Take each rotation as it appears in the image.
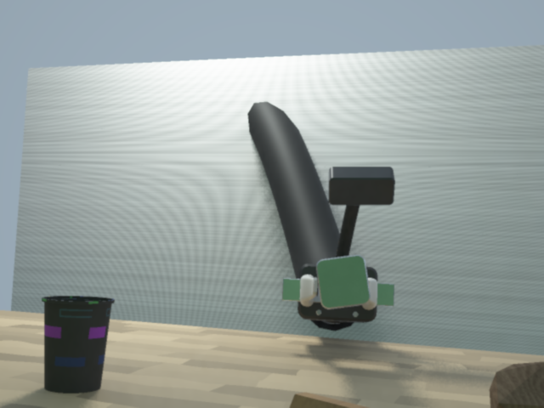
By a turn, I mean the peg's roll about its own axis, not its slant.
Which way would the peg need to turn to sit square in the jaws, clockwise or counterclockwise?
Clockwise
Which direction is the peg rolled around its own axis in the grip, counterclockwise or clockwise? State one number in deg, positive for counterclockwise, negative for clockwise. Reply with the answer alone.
10.3
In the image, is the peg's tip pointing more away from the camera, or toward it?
Toward
